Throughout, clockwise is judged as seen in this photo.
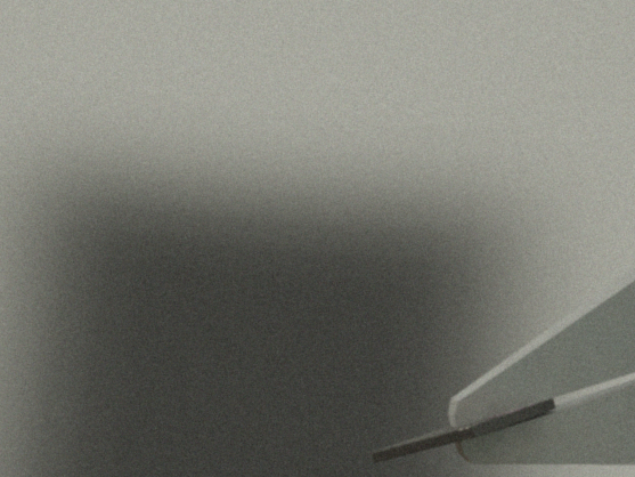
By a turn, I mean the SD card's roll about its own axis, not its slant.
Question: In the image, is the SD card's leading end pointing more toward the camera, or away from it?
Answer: toward

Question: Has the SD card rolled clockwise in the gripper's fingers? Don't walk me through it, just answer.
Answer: no
